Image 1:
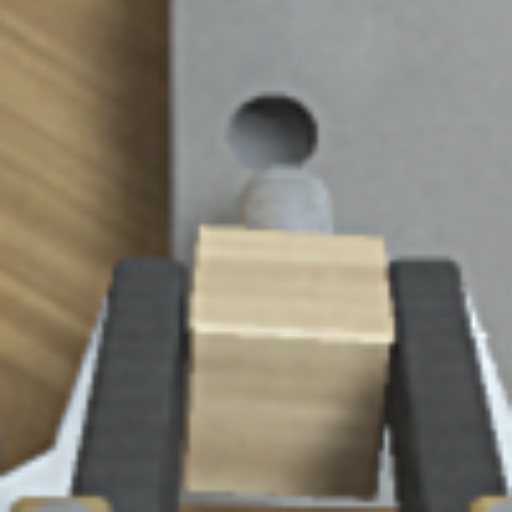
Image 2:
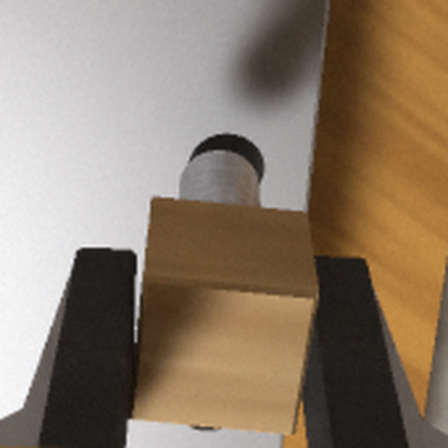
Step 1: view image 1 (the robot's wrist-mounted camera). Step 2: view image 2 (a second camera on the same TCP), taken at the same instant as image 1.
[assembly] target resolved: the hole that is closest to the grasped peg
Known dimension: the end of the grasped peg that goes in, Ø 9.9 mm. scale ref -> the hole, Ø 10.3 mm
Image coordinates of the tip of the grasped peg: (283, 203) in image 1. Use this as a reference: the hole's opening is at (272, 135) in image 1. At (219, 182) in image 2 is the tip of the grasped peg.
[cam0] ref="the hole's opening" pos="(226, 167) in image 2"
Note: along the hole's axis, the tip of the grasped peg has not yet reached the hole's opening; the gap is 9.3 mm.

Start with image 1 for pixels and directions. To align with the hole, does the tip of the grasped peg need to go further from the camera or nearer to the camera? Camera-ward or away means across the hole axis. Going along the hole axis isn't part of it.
nearer

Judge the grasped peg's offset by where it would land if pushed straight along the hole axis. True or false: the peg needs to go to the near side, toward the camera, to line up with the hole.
True
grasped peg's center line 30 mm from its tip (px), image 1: (285, 392)
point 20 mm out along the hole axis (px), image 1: (272, 234)
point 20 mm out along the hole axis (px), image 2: (228, 254)
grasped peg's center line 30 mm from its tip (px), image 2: (221, 339)
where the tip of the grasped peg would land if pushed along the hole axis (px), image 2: (218, 146)
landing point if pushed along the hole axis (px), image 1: (283, 159)

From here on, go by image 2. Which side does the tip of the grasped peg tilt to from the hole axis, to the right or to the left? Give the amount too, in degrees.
0°

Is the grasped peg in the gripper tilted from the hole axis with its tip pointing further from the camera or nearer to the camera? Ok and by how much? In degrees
0°
